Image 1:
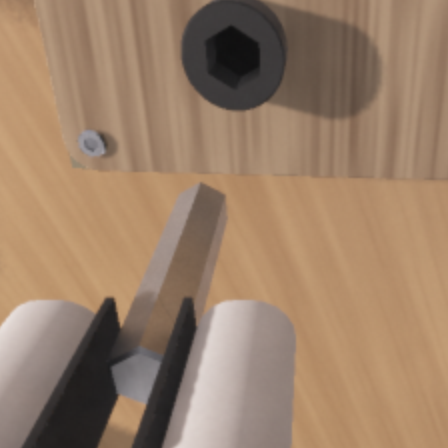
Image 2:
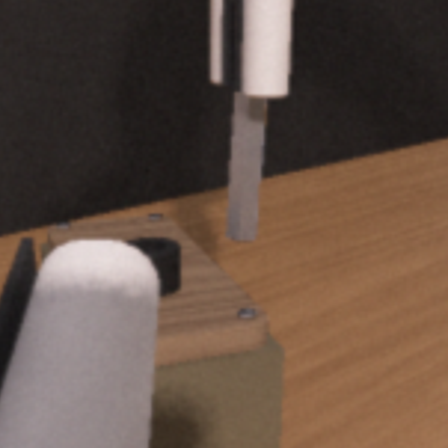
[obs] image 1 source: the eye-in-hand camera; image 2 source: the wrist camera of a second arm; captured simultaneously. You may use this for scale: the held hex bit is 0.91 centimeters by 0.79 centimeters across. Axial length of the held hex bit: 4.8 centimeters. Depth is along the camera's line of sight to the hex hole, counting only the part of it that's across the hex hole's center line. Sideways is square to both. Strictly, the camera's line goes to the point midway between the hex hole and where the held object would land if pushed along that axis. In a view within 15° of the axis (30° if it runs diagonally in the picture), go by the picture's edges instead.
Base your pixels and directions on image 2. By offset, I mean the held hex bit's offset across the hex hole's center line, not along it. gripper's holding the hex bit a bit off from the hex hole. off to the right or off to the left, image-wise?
to the right

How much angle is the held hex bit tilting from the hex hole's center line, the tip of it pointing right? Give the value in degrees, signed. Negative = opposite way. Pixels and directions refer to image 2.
-3.1

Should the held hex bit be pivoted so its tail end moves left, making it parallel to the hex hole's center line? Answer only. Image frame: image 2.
yes

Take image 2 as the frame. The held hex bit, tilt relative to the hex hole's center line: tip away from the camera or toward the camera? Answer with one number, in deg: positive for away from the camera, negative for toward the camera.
-0.7

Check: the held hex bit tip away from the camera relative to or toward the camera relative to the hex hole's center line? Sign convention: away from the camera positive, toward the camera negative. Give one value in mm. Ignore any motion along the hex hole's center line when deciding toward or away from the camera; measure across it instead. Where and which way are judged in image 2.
1.4

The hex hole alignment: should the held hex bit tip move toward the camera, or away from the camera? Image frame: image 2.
toward
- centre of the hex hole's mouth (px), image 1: [233, 58]
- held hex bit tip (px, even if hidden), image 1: [204, 205]
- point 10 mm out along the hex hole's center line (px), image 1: [226, 70]
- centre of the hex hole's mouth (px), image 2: [150, 245]
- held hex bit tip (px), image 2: [241, 237]
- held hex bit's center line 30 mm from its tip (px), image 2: [248, 129]
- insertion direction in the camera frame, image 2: [-0.02, 0.93, 0.37]
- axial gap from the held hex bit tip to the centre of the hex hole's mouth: 1.7 mm
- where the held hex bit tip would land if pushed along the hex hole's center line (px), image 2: [240, 243]
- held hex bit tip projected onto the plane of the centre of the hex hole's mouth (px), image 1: [205, 201]
